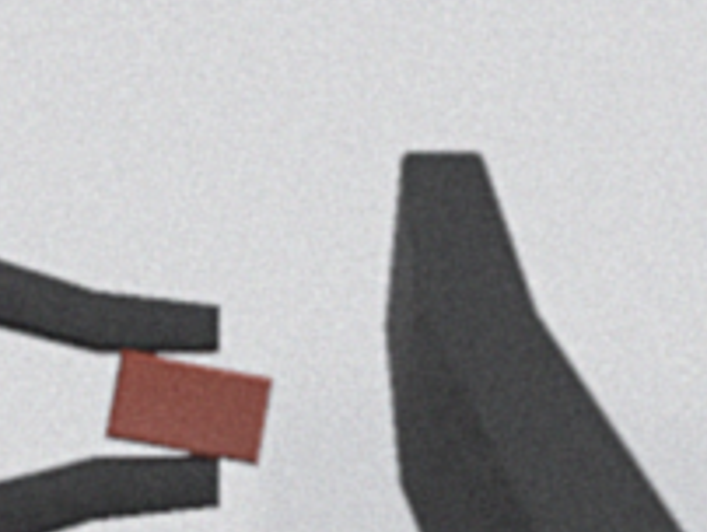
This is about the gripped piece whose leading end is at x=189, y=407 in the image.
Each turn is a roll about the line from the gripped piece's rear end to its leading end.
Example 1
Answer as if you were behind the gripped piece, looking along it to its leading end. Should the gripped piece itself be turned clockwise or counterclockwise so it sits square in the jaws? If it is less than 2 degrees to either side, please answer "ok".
clockwise
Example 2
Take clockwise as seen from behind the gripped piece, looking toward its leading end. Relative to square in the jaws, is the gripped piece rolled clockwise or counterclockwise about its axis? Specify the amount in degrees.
counterclockwise, 10 degrees
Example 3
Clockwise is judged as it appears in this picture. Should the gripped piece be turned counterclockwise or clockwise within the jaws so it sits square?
counterclockwise
